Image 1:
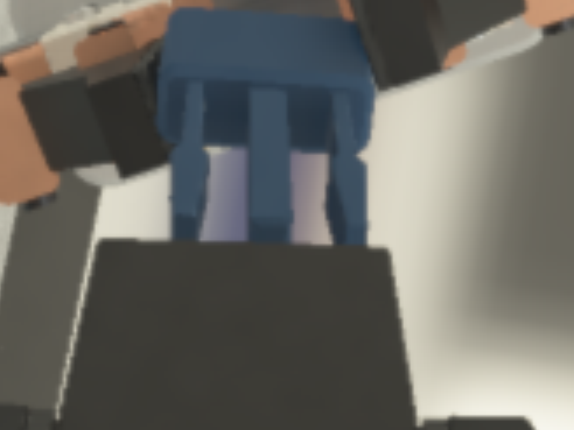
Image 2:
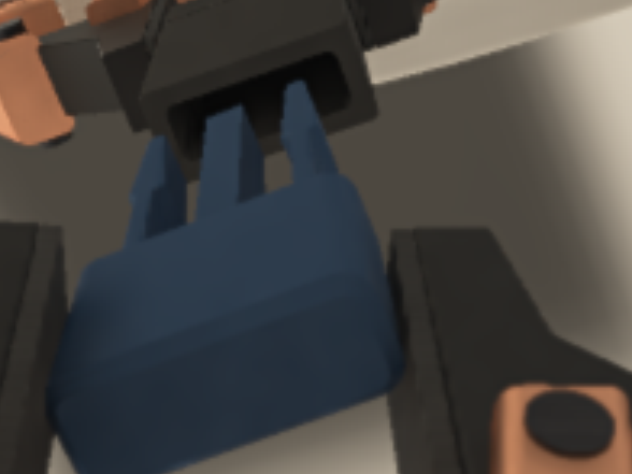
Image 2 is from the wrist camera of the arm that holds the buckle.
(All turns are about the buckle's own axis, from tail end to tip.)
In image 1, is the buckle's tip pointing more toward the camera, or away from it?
toward
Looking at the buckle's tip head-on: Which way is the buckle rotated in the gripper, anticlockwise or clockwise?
clockwise
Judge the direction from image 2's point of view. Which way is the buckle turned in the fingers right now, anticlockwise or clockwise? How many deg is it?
24° anticlockwise
